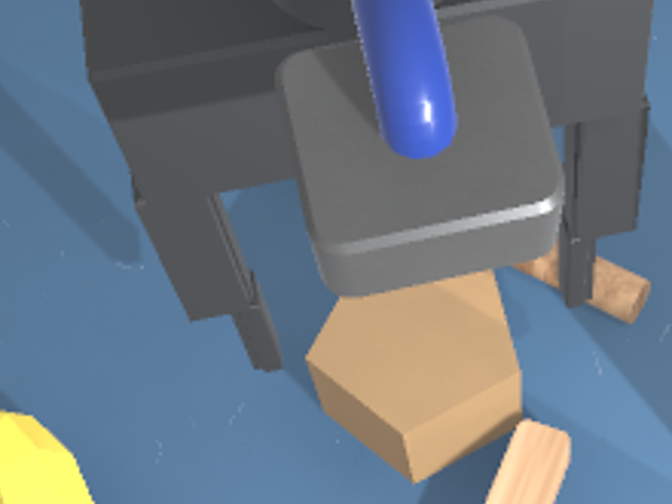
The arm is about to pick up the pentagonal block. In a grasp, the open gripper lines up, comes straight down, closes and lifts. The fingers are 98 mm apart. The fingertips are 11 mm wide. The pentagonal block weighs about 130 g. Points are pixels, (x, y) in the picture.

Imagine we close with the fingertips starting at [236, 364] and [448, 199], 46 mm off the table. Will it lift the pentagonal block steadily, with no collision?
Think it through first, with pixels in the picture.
Way in: clear.
Between the pads: nothing. They close 6 mm short of it.
Answer: No
